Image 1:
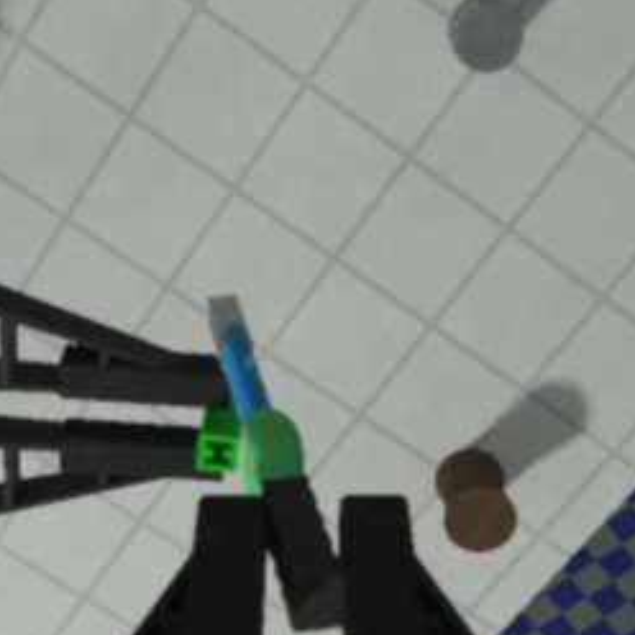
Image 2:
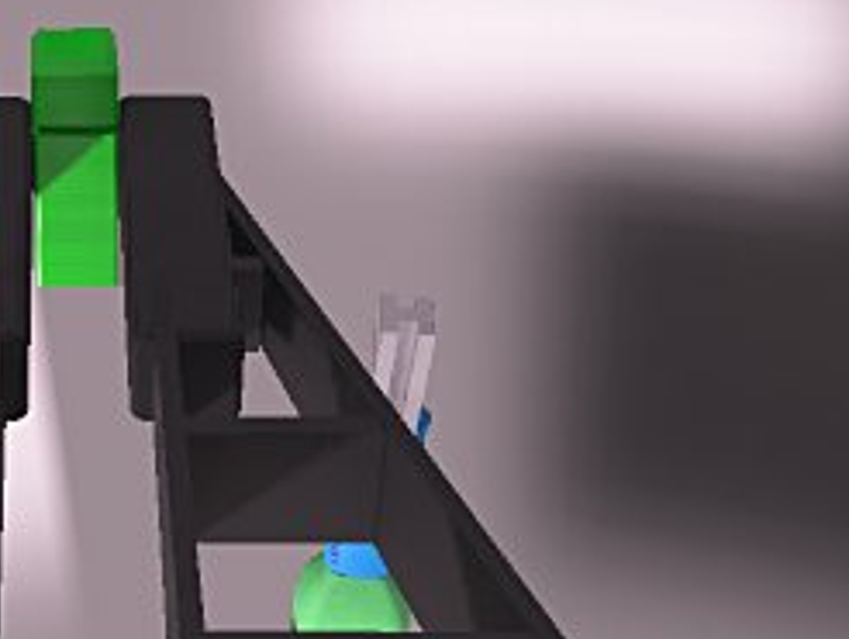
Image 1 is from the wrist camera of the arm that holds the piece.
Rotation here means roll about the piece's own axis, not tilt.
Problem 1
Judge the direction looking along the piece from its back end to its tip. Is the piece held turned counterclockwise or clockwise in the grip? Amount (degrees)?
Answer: 0°

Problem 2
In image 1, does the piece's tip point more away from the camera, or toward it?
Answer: Away
